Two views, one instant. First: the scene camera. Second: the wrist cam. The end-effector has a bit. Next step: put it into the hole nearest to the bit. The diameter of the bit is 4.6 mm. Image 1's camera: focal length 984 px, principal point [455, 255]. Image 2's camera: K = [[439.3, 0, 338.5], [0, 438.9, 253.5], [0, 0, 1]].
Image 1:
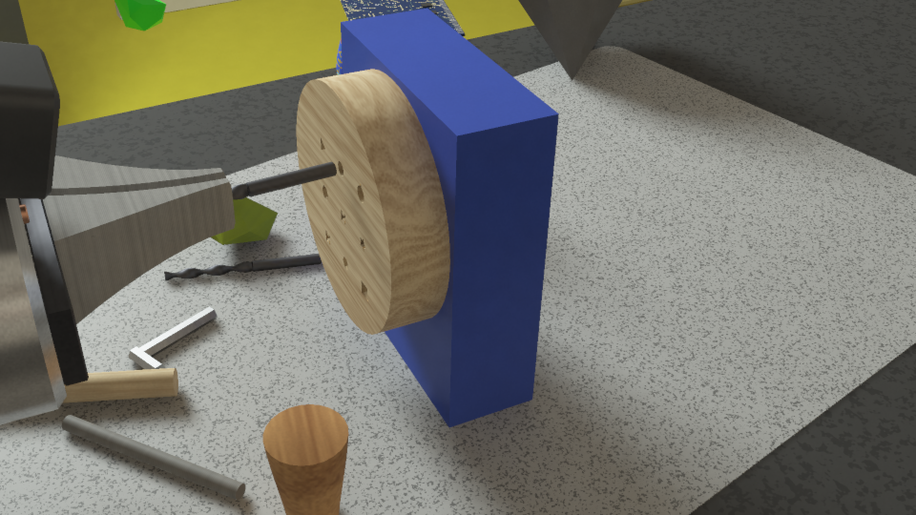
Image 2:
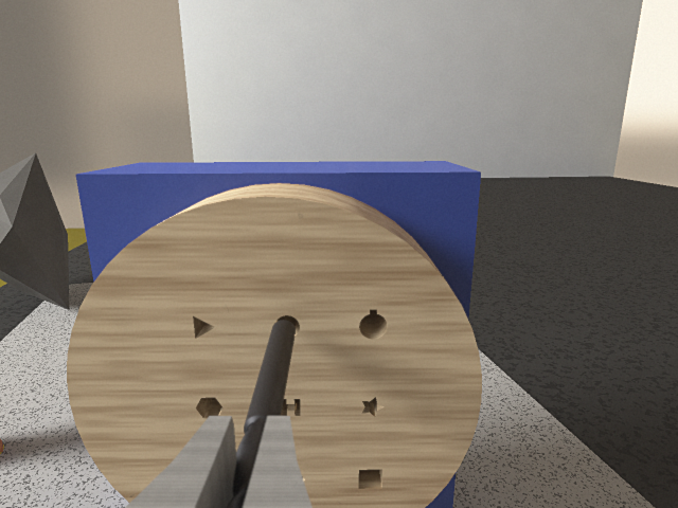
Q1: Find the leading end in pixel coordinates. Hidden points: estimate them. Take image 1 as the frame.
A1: [334, 168]

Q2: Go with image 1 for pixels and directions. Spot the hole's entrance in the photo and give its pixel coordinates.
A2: [340, 168]

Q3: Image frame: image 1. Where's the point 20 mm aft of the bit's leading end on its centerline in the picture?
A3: [273, 183]

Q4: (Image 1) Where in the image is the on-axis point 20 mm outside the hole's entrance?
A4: [279, 182]

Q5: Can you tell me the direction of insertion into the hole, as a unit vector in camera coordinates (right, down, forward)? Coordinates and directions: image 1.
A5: [0.90, -0.24, 0.37]

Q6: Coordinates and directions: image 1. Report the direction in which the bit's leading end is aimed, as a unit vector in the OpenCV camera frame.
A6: [0.89, -0.27, 0.36]

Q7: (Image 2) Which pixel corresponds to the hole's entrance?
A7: [287, 326]

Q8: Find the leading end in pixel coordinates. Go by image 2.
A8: [284, 329]

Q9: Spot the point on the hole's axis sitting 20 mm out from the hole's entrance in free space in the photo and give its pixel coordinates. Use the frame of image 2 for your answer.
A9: [273, 384]

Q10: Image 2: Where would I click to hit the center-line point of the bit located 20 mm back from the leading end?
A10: [269, 392]

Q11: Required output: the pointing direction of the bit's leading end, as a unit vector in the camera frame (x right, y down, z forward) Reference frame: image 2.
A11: [-0.01, -0.30, 0.95]

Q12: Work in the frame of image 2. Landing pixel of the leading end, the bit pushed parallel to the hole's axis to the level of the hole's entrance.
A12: [285, 325]

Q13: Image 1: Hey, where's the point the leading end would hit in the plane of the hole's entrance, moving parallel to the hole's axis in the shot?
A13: [340, 167]

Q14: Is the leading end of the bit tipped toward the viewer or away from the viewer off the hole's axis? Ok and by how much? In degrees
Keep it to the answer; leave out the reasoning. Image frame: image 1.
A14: 0°

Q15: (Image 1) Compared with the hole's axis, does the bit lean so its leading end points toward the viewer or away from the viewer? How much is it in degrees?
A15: 0°

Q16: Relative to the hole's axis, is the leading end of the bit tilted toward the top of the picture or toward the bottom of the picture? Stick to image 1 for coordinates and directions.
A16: Up

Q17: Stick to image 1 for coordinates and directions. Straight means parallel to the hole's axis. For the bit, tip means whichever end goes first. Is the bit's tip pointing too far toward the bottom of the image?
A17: No

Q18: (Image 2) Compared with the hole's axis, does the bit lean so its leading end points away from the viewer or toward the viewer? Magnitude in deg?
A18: 1° toward

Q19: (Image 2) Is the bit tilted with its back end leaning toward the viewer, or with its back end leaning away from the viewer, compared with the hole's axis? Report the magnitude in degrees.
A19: 1° away
